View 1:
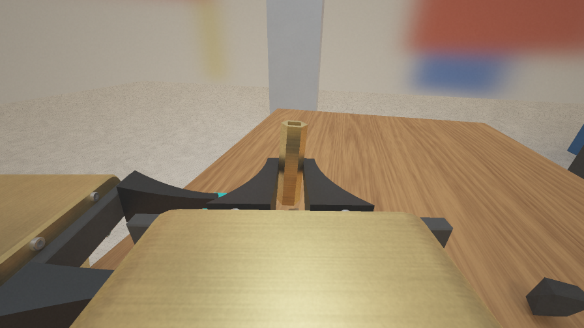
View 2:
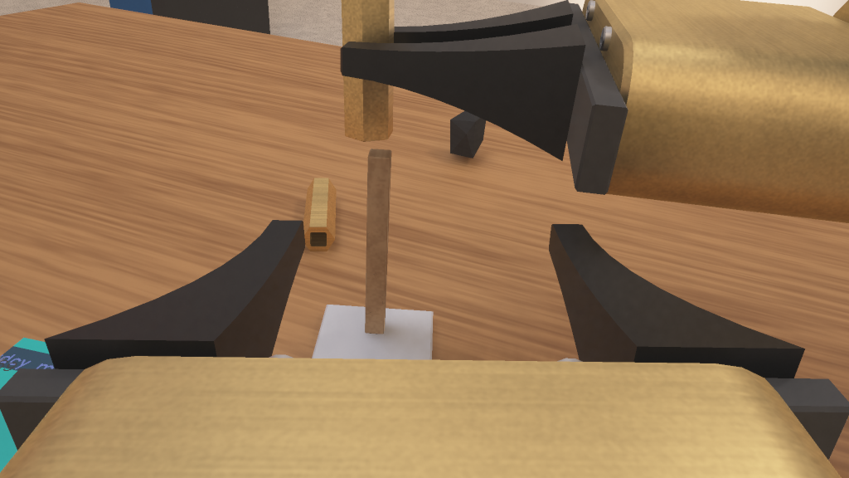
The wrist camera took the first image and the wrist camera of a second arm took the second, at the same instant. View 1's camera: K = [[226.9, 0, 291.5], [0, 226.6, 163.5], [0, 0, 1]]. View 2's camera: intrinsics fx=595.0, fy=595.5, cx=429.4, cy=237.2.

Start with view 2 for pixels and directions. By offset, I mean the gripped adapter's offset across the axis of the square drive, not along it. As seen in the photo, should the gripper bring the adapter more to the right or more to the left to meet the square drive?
It should bring it more to the right.

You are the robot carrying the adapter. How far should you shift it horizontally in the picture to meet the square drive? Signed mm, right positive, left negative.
+3.1 mm

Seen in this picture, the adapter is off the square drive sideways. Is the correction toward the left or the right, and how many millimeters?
Toward the right, 3.1 mm

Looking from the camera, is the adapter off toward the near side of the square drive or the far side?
Near side

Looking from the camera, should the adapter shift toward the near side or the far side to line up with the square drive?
Far side

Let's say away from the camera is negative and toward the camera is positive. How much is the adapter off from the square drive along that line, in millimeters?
+3.1 mm

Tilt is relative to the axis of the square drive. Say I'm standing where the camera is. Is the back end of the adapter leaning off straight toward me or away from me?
Away

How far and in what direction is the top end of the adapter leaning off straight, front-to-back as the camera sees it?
4° away from the camera
